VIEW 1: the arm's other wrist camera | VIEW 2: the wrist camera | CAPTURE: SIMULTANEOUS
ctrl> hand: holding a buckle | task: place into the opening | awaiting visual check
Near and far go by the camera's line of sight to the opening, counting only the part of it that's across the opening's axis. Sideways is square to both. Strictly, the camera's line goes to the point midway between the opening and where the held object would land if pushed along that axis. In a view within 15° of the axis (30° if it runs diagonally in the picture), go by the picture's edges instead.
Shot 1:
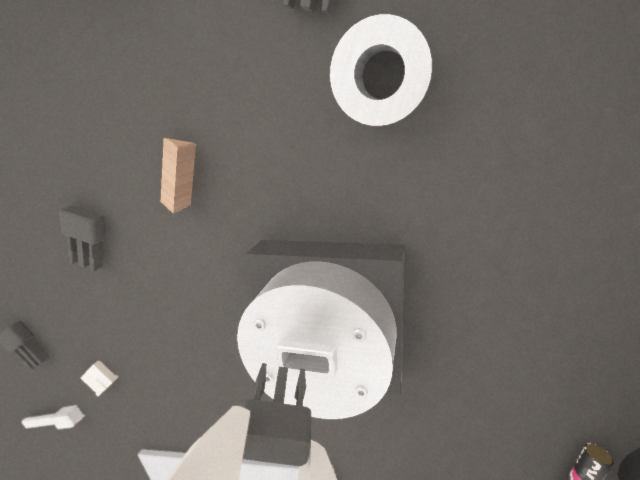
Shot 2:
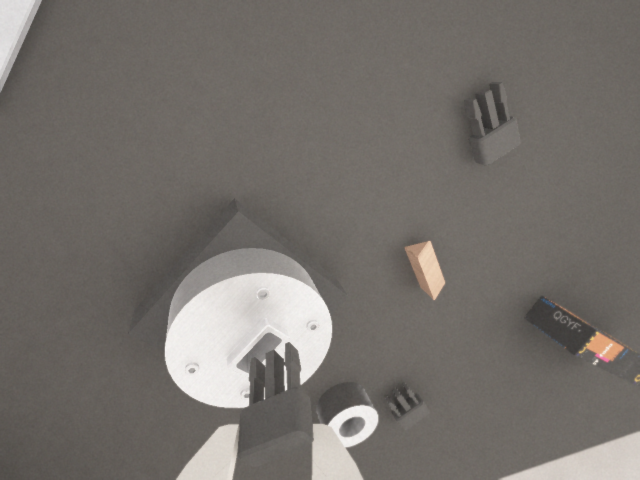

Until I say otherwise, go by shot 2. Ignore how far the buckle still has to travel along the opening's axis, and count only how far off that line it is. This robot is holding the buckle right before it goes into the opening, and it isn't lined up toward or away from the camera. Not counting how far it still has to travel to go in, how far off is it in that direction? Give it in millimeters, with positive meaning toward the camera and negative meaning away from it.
+3.6 mm

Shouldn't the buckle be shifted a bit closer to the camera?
No

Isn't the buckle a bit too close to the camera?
Yes

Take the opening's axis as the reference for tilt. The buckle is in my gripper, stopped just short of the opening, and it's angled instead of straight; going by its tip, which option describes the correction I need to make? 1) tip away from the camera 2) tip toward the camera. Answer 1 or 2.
1

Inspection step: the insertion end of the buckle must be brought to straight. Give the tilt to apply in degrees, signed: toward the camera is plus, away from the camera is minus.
-10.1°

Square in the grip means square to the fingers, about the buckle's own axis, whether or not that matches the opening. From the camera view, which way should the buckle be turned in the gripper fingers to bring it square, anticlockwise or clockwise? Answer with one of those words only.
clockwise

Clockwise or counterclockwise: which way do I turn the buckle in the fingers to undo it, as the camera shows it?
clockwise

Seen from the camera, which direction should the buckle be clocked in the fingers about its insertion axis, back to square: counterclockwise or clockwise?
clockwise

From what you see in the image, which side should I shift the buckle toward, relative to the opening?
The left

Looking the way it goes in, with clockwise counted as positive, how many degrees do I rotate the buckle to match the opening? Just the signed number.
-14.0

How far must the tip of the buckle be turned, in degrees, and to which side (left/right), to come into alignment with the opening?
11.9 degrees, left
